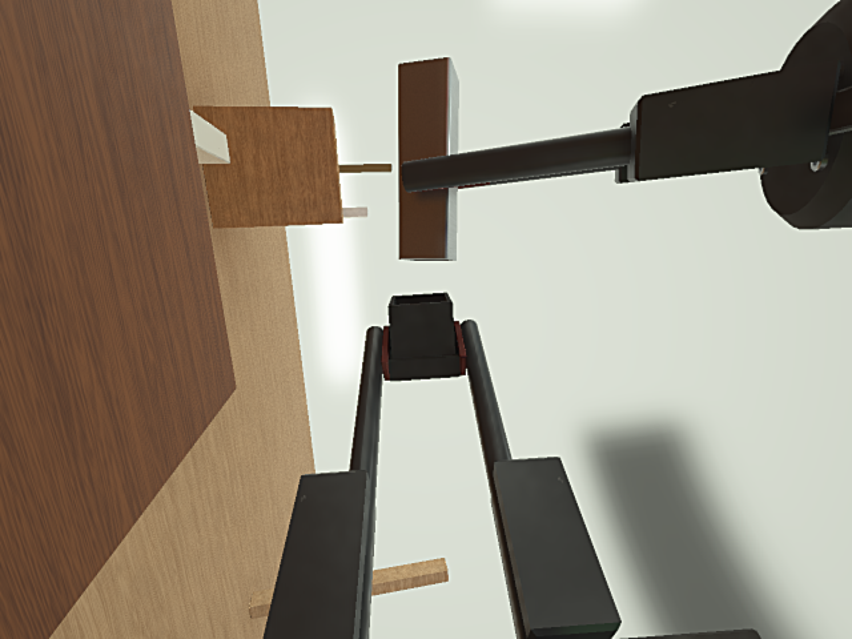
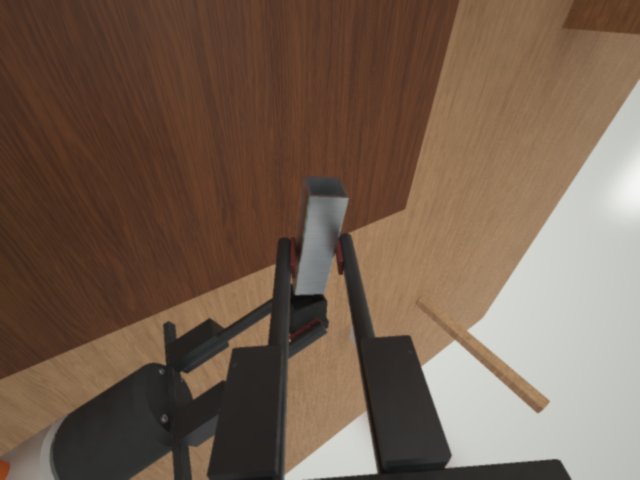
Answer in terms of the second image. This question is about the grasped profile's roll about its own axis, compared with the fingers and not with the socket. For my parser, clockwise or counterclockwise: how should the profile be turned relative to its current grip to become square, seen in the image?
clockwise
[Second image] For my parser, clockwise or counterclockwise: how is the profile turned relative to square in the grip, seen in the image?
counterclockwise
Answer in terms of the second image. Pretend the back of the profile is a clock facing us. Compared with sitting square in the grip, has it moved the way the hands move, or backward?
It has moved backward, 6°.
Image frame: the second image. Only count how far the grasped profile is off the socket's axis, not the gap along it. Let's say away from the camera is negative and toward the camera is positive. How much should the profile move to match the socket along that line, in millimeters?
-4 mm
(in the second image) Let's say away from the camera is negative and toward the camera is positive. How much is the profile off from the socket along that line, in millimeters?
+4 mm
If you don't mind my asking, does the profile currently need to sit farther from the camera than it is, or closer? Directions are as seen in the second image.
farther
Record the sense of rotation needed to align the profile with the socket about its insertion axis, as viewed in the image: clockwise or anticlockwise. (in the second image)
anticlockwise
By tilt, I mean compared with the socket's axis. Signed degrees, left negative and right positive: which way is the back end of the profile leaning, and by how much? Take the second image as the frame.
+7°
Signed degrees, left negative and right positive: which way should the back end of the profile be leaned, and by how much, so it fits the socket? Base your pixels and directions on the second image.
-7°
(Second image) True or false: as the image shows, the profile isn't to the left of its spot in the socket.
True
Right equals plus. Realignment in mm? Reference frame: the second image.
-3 mm
